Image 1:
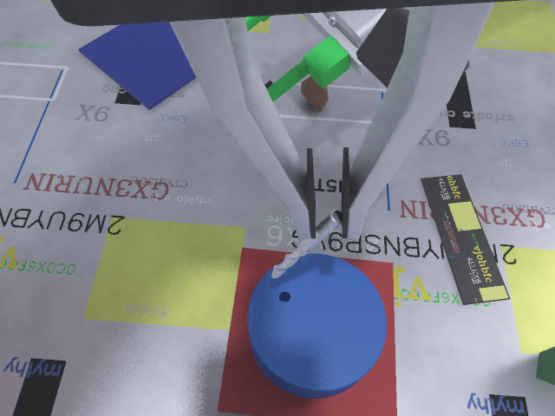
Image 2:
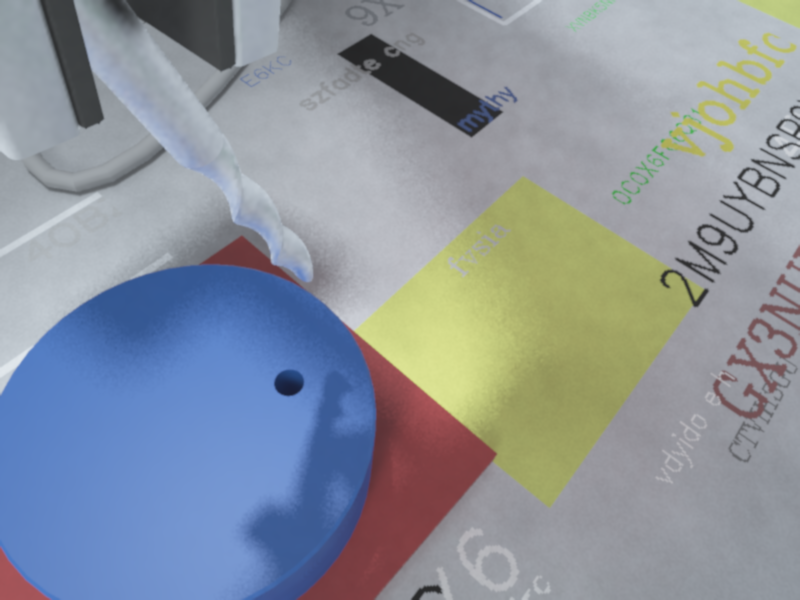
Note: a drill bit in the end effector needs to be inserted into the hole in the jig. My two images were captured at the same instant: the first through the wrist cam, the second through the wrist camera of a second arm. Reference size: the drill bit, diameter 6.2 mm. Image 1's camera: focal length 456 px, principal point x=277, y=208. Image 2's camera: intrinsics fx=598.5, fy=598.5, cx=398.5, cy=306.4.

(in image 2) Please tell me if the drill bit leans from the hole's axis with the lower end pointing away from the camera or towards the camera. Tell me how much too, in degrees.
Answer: away, 12°

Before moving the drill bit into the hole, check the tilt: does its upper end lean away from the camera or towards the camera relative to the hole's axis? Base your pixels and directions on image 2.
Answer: towards

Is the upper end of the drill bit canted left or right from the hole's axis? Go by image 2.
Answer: left

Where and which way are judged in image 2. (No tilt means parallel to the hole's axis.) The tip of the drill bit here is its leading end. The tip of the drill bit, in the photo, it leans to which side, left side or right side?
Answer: right

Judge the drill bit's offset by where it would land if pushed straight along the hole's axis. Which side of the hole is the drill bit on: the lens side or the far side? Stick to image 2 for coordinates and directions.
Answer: the far side
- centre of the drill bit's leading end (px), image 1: x=274, y=273
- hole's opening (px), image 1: x=284, y=297
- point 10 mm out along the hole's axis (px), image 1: x=285, y=291
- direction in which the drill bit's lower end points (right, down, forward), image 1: [-0.36, 0.44, 0.82]
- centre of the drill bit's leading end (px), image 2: x=301, y=269
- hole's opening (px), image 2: x=289, y=382
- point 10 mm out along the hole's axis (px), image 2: x=285, y=361
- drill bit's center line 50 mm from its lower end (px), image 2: x=148, y=85
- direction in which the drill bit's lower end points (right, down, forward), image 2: [0.15, 0.31, 0.94]
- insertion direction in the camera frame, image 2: [-0.07, 0.54, 0.84]
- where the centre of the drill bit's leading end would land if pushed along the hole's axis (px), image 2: x=311, y=363
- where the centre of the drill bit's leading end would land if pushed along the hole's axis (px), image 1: x=273, y=295

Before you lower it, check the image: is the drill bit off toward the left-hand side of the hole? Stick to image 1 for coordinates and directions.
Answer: Yes

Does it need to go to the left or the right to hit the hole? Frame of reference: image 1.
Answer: right

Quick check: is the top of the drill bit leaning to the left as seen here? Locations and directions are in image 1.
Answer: No.
